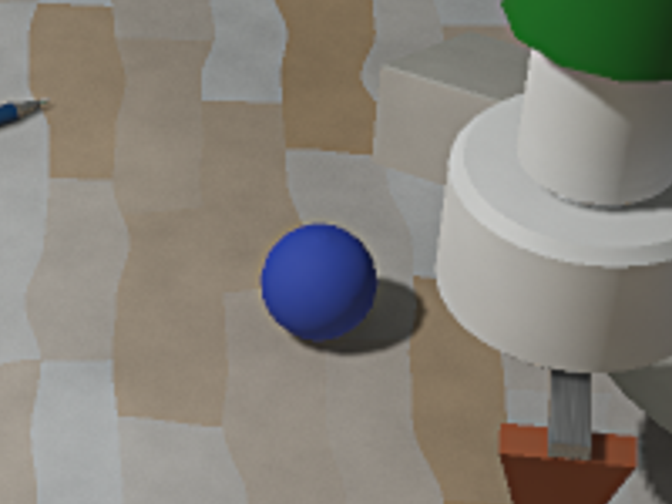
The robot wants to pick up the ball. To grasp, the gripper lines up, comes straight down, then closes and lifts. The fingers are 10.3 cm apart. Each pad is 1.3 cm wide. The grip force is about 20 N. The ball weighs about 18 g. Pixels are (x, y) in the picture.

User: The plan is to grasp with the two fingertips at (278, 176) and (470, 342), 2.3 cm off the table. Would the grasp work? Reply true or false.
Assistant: false
